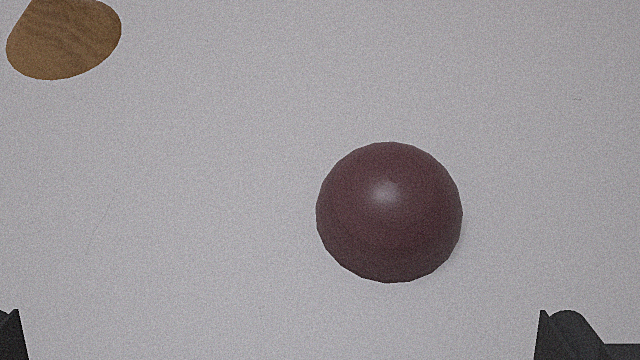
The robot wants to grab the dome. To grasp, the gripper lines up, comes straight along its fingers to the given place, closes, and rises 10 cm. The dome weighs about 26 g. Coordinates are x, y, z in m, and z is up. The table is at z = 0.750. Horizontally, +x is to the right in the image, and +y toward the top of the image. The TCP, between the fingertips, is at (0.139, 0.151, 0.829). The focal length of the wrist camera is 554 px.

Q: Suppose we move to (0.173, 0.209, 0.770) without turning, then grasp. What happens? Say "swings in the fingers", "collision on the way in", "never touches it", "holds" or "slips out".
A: slips out

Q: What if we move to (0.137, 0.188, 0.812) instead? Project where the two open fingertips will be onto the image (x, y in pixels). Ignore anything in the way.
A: (86, 212) and (475, 212)

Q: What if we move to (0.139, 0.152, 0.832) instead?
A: (20, 328) and (538, 330)
